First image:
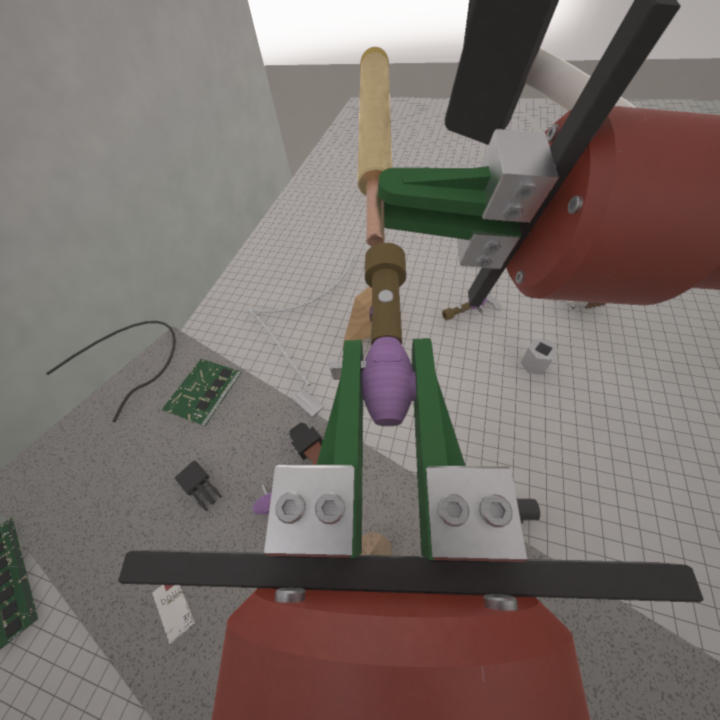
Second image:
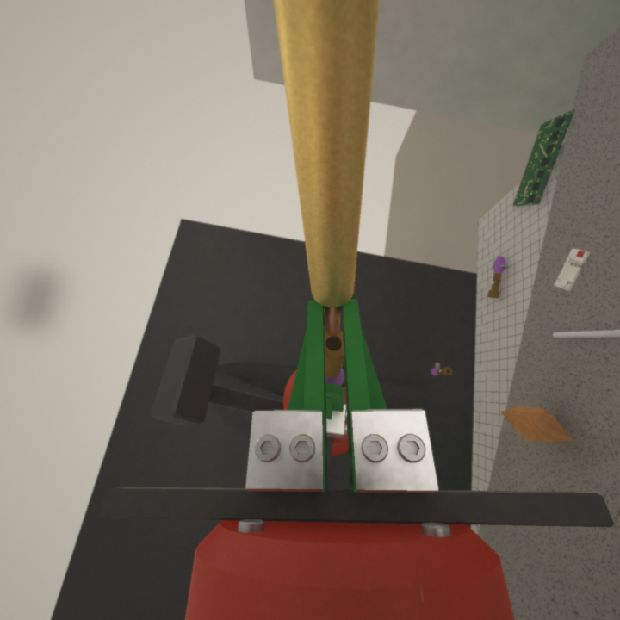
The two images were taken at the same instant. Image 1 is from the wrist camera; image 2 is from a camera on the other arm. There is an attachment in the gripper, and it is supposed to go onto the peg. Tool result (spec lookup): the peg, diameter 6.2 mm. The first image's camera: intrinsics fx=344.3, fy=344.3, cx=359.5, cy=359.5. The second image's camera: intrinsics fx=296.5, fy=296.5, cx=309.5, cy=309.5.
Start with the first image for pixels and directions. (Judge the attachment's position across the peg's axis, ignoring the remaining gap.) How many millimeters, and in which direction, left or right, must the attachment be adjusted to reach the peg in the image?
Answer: 3.1 mm, left
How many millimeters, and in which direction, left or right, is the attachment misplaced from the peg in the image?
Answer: 3.1 mm, right
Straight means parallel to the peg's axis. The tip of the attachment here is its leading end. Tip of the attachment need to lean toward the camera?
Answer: Yes
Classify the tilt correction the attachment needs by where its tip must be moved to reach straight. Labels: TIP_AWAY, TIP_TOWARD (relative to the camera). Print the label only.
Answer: TIP_TOWARD
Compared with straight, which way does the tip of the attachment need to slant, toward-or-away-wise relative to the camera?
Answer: Toward the camera
